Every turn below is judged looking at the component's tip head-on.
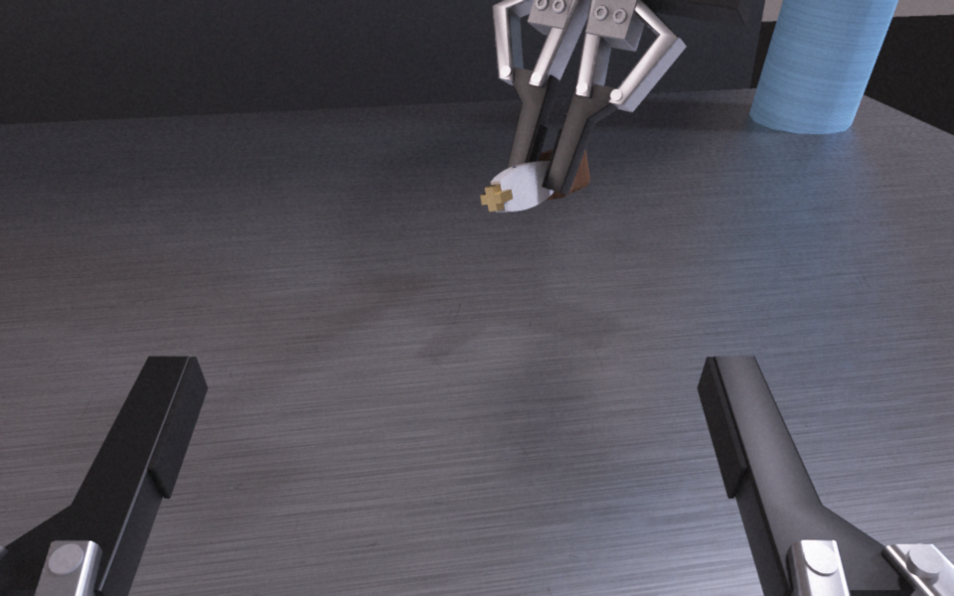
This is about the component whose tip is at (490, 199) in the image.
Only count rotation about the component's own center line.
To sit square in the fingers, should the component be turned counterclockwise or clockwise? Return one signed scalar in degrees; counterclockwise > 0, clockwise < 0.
-20

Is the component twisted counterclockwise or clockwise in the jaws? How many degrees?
20° counterclockwise
